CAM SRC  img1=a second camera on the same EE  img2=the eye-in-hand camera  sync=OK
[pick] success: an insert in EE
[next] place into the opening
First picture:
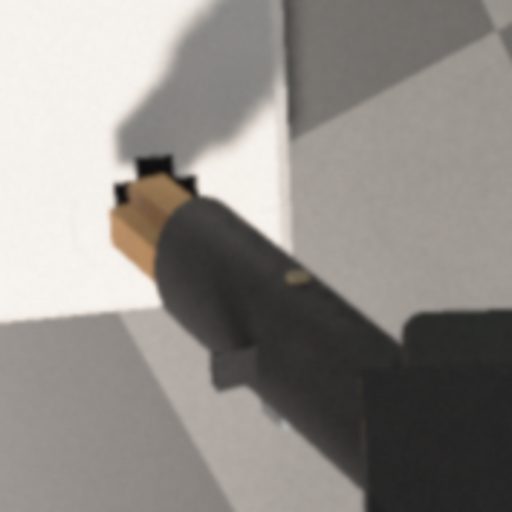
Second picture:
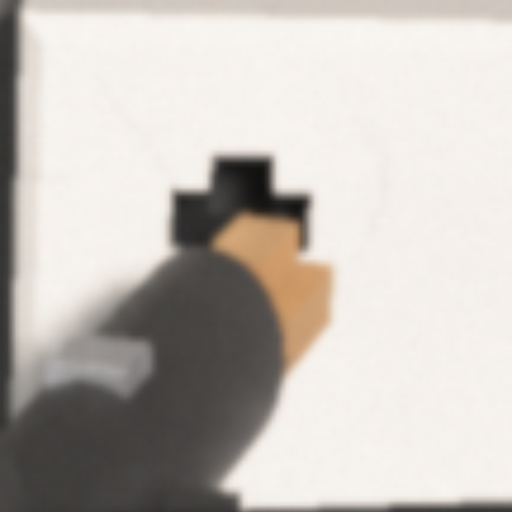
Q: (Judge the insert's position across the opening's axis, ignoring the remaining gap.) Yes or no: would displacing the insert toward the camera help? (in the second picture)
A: Yes

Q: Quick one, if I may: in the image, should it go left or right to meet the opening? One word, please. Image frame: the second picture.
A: left

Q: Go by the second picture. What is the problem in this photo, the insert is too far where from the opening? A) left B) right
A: B

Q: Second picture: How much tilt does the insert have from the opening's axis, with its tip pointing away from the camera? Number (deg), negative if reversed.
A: 1

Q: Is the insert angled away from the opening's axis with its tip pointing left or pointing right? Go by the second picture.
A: right

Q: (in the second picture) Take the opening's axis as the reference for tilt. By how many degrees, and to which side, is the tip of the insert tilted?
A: 16° to the right
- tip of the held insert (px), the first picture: [147, 217]
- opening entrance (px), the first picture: [156, 196]
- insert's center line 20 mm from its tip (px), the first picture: [254, 308]
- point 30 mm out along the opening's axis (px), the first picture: [209, 347]
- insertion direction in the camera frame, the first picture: [-0.19, -0.50, 0.84]
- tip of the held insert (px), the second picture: [267, 283]
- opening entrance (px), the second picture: [239, 220]
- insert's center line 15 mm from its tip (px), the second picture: [174, 391]
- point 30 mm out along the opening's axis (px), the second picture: [229, 460]
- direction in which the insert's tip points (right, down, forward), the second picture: [0.41, -0.46, 0.79]
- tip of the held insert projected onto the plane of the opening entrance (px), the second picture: [269, 237]
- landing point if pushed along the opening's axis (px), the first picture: [137, 188]

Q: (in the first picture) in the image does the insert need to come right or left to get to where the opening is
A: right

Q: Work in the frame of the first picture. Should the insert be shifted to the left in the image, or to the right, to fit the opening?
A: It should be shifted to the right.
